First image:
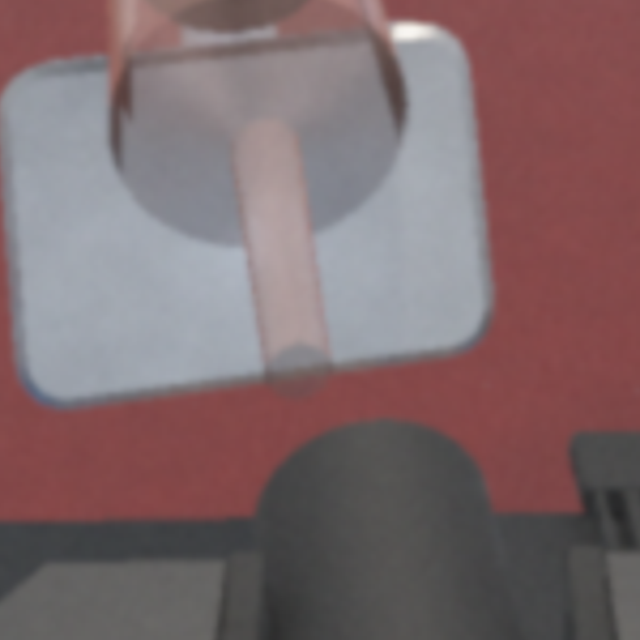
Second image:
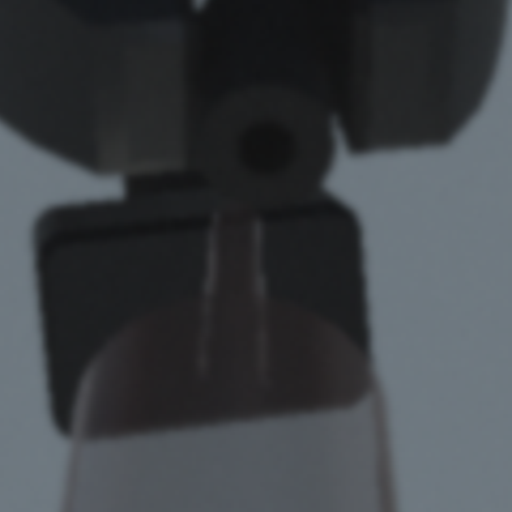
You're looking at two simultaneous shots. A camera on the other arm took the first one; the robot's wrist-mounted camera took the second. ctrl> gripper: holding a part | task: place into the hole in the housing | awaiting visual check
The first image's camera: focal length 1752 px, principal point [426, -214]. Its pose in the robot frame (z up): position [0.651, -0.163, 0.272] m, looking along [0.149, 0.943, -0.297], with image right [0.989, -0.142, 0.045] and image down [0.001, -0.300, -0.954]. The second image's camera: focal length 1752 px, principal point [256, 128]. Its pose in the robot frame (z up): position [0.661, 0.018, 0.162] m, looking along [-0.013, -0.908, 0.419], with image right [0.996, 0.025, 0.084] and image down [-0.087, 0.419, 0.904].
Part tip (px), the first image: [299, 371]
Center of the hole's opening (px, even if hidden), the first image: [372, 518]
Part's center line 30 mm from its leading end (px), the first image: [251, 63]
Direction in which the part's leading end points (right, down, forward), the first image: [0.17, 0.35, -0.92]
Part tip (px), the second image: [235, 220]
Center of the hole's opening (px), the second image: [267, 148]
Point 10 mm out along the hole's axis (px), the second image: [271, 213]
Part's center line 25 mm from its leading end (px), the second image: [231, 446]
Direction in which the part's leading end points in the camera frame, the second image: [0.00, -0.47, 0.88]
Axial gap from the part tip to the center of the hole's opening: 9 mm
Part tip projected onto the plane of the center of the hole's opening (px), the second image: [233, 158]
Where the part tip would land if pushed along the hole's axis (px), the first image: [314, 510]
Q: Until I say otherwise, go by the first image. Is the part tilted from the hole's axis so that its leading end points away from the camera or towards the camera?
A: Away
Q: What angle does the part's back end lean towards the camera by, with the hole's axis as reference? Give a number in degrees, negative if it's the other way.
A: 2
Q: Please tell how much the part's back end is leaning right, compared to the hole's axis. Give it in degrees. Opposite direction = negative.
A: -1
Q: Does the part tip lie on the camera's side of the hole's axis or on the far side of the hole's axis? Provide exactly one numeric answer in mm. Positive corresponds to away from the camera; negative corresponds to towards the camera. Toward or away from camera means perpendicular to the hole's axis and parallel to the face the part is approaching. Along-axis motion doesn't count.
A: -1
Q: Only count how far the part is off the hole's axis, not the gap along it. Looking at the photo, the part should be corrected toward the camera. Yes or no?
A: No
